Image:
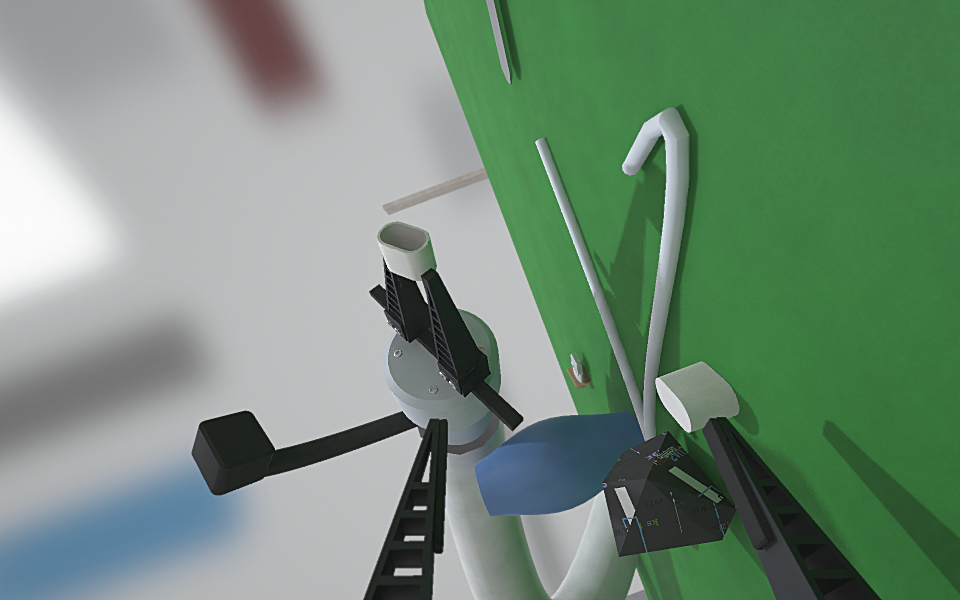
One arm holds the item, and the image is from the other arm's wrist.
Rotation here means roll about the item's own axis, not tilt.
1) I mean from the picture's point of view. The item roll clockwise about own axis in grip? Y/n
no
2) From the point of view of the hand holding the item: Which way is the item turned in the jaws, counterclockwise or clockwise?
clockwise
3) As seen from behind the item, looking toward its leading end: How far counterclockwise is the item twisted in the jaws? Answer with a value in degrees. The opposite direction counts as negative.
-19
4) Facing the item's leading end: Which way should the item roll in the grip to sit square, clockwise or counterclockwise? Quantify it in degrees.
clockwise, 19°
